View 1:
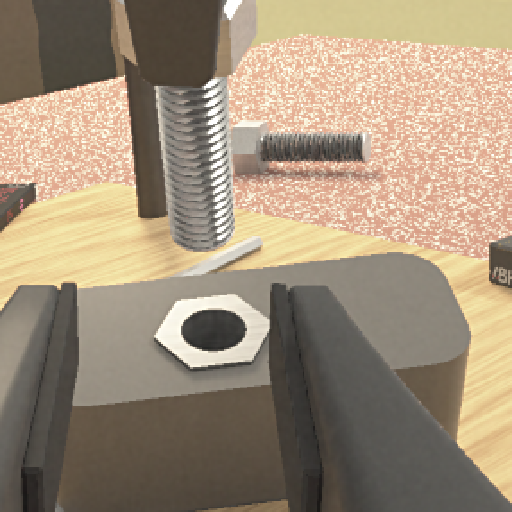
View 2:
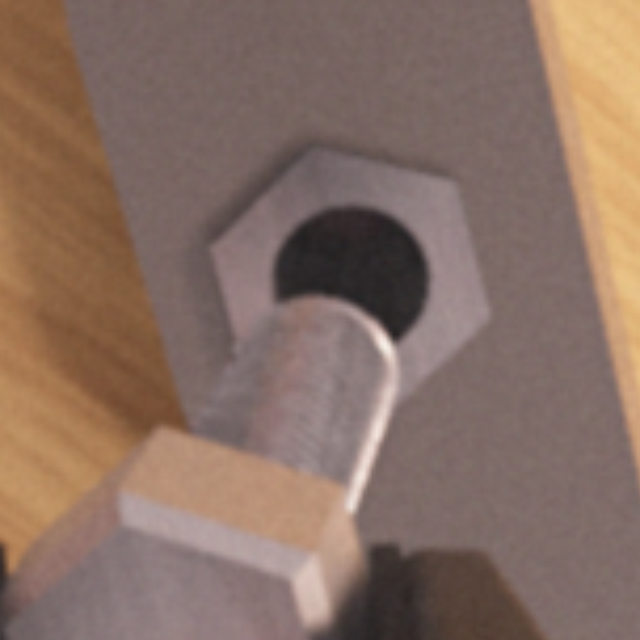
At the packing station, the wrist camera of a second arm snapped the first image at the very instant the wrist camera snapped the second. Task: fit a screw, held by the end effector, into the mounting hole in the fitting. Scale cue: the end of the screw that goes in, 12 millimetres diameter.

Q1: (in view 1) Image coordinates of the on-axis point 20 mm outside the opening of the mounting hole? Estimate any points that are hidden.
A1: (211, 247)
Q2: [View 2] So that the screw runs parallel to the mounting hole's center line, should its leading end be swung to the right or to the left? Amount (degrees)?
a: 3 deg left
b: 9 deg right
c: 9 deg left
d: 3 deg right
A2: c
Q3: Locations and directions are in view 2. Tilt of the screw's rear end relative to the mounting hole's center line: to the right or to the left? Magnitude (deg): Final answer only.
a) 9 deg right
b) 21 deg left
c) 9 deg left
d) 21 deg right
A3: c
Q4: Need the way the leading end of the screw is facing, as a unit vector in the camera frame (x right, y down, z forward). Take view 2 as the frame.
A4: [0.21, -0.41, 0.89]
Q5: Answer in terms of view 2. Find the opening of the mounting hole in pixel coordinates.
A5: (350, 282)
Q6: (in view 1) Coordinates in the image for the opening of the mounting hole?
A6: (213, 329)
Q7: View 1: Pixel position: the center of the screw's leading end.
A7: (202, 230)
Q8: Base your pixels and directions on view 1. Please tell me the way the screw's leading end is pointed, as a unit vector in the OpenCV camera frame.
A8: [0.08, 0.65, 0.76]
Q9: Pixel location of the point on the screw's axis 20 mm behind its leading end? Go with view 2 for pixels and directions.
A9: (270, 470)
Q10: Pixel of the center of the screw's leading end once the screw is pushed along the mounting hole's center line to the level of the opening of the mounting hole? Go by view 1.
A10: (206, 338)
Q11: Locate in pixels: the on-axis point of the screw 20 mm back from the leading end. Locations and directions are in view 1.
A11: (196, 147)
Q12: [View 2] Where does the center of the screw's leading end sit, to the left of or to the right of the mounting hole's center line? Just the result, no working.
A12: left
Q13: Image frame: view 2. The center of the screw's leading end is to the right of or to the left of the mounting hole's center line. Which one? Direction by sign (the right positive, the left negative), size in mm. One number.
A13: -2.8
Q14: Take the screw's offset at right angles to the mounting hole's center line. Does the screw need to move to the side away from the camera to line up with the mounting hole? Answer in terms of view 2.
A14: Yes
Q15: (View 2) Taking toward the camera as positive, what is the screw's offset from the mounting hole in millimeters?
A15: 1.3 mm
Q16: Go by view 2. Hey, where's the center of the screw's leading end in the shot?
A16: (317, 373)
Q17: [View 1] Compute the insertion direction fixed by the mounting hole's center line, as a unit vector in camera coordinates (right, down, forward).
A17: [0.05, 0.76, 0.65]
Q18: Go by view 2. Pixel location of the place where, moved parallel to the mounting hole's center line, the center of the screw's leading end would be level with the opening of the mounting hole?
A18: (315, 269)
